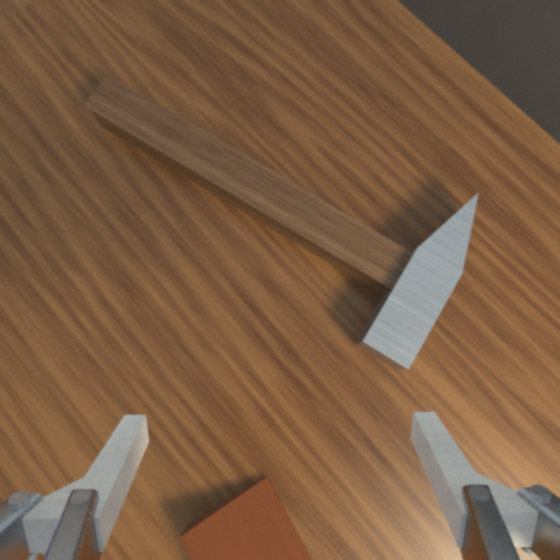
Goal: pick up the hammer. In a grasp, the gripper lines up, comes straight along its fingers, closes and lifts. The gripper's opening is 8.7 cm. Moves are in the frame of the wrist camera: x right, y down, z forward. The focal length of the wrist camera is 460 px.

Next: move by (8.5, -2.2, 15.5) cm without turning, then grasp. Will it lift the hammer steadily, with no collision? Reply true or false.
false
